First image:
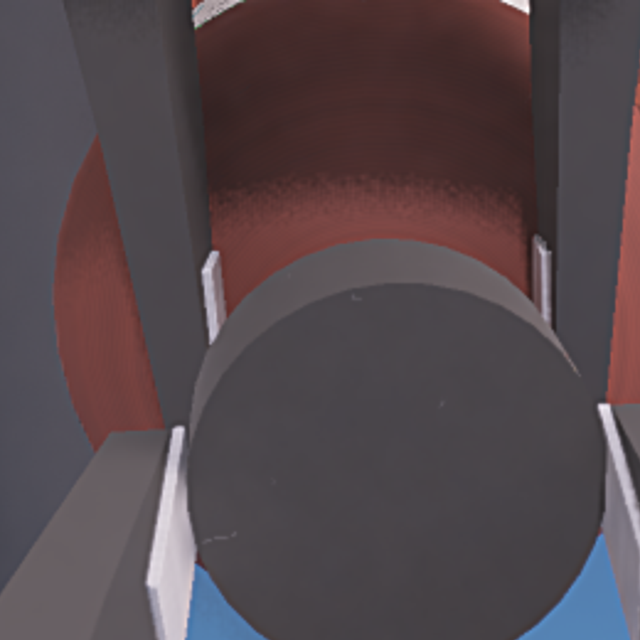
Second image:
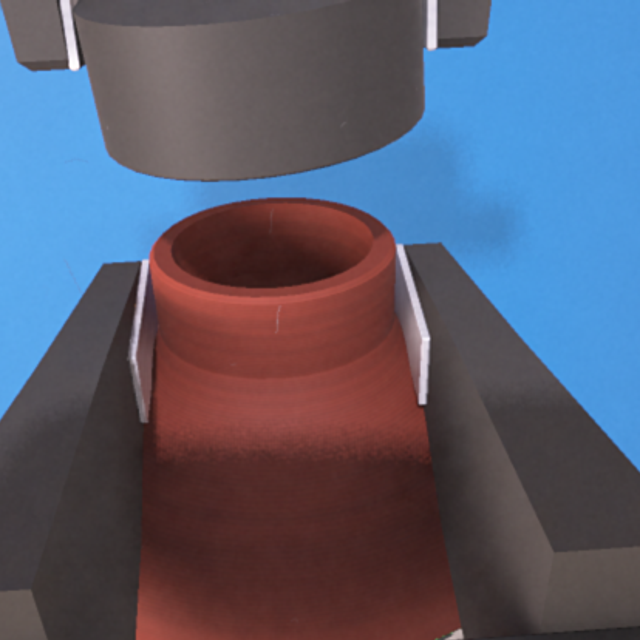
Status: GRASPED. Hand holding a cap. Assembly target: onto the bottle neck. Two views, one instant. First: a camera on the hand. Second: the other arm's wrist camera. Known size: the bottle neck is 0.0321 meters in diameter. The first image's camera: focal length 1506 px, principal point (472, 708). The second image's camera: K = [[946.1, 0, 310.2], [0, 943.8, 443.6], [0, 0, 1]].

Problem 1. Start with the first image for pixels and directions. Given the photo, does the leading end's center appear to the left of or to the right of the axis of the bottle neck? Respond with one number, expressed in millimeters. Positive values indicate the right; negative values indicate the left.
0

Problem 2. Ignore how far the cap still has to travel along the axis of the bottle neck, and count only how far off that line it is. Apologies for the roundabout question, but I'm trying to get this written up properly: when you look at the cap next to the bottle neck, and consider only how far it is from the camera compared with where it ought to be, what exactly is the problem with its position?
It's too close to the camera

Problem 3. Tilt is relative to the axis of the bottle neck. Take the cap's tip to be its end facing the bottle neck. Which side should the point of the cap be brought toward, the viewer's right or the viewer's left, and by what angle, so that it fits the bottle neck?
The viewer's right, 4°
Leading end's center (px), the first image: (386, 434)
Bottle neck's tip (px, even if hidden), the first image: (387, 428)
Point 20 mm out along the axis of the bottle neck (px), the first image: (391, 502)
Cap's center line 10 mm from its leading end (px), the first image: (396, 473)
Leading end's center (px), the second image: (264, 122)
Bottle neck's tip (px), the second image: (272, 242)
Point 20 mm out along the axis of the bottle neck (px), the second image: (261, 84)
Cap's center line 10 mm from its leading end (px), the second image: (252, 29)
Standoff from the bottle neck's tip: 17 mm
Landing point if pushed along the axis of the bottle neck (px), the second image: (274, 261)
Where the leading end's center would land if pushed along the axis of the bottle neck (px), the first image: (383, 374)
